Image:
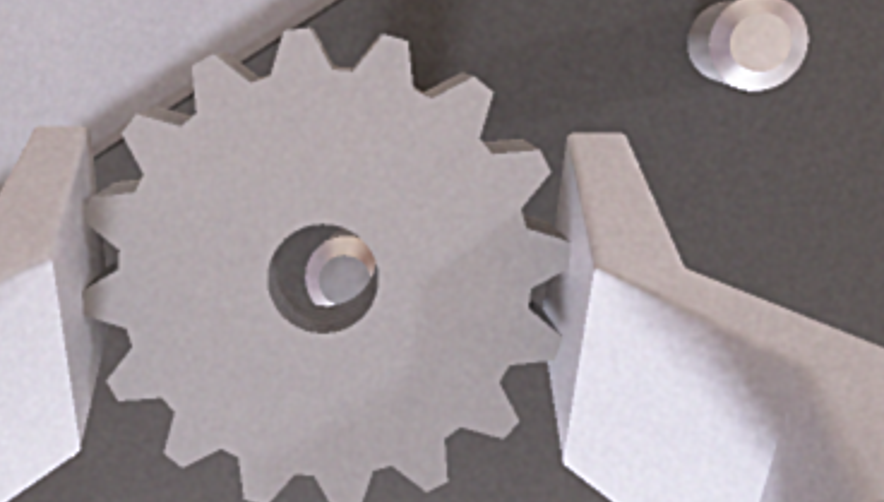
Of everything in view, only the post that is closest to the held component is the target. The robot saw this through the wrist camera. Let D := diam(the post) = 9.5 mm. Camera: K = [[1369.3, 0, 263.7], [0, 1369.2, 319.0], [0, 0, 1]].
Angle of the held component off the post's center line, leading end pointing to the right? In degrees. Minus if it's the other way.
-9
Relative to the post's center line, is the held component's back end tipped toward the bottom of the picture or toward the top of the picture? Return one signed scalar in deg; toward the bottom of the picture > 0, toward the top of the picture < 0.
0
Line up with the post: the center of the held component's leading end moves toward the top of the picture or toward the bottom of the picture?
down
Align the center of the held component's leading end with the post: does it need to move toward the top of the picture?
no
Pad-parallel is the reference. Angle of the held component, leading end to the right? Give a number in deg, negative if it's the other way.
0
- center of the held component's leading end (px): [325, 256]
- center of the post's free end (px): [344, 281]
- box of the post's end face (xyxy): [318, 255, 370, 307]
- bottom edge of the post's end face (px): [344, 307]
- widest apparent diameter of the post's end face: 53 px
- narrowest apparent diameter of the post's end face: 51 px
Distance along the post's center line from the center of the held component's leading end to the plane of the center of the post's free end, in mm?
Can't tell exactly when looking along the axis: about 0 to 15 mm. A look from the side would help.
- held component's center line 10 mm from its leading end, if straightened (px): [307, 272]
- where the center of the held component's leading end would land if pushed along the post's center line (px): [341, 241]
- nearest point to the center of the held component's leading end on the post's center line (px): [329, 298]
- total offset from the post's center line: 4.4 mm
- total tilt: 9 deg
